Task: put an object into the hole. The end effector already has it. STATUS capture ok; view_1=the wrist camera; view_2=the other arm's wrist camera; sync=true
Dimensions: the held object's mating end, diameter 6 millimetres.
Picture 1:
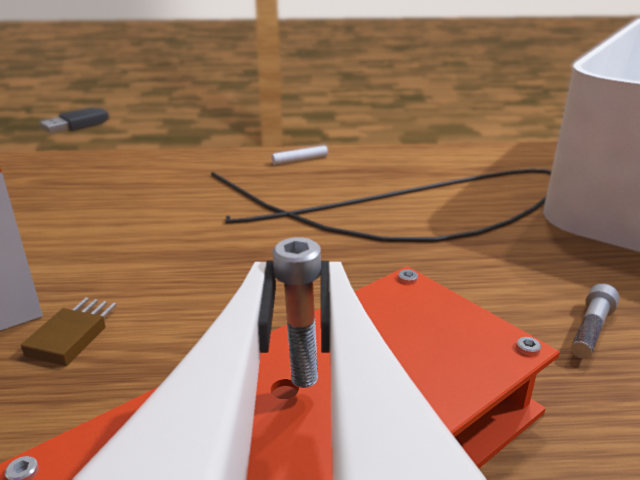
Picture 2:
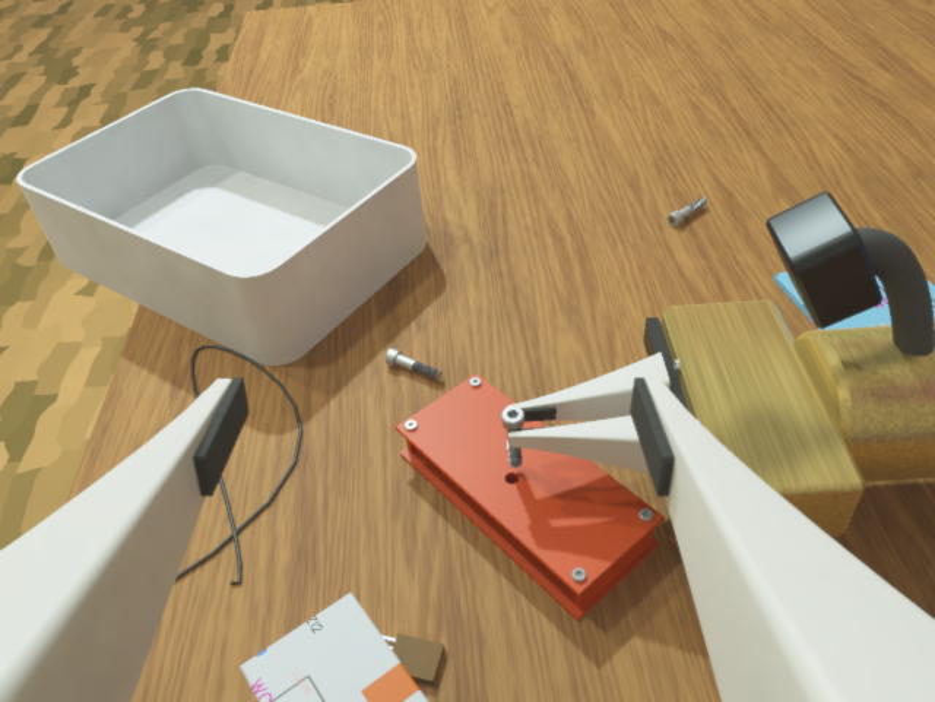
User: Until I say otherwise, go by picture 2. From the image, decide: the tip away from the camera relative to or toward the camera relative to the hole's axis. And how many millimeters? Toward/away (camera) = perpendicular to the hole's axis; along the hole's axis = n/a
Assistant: away, 4.7 mm
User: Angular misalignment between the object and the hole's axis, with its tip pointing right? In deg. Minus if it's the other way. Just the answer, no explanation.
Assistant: 1
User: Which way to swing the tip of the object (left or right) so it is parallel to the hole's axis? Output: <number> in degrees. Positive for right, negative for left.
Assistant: -1
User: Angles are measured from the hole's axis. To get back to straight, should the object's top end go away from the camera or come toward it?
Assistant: Away
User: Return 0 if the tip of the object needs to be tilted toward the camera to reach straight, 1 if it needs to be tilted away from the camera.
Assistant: 0
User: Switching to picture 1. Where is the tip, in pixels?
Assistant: (304, 379)
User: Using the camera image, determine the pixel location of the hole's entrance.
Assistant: (284, 388)
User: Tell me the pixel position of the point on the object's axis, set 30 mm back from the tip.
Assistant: (297, 261)
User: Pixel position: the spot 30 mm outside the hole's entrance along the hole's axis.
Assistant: (280, 277)
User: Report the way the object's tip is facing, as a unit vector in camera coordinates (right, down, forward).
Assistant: [0.04, 0.88, 0.48]
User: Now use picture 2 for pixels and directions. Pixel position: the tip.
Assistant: (515, 462)
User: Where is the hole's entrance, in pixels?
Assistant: (511, 478)
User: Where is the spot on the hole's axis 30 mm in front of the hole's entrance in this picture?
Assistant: (510, 433)
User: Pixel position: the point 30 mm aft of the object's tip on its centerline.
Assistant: (512, 419)
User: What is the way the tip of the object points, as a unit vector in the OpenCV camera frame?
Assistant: [0.08, 0.70, 0.71]
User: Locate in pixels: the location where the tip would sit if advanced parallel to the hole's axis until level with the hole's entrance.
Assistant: (515, 469)
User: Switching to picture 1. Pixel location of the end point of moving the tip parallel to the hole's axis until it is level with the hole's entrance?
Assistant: (304, 395)
